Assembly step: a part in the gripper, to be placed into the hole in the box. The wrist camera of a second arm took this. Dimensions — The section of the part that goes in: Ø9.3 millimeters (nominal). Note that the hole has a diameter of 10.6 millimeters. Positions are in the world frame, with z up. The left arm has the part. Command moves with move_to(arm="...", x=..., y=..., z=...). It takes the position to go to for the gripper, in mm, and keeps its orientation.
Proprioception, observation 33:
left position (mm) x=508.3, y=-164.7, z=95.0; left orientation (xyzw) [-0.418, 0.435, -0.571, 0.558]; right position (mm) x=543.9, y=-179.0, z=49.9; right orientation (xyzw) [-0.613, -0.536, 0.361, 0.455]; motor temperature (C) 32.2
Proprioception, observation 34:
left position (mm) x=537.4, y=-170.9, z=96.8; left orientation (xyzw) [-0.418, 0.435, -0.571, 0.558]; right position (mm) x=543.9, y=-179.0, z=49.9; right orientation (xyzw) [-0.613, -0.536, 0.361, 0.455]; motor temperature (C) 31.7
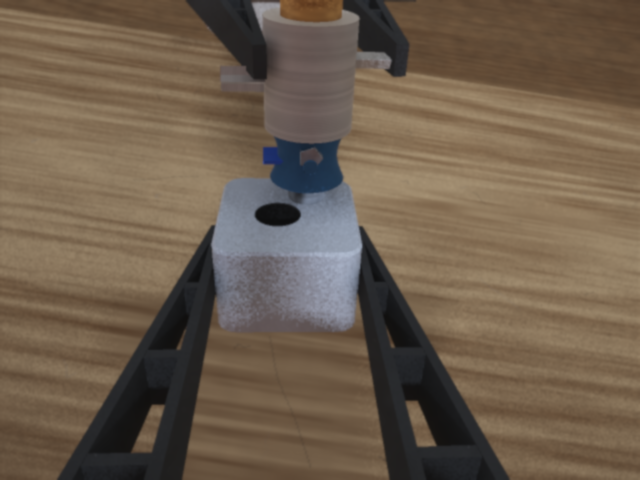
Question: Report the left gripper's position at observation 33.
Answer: x=508.3, y=-164.7, z=95.0
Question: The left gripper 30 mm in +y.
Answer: move_to(arm="left", x=537.4, y=-140.9, z=96.8)
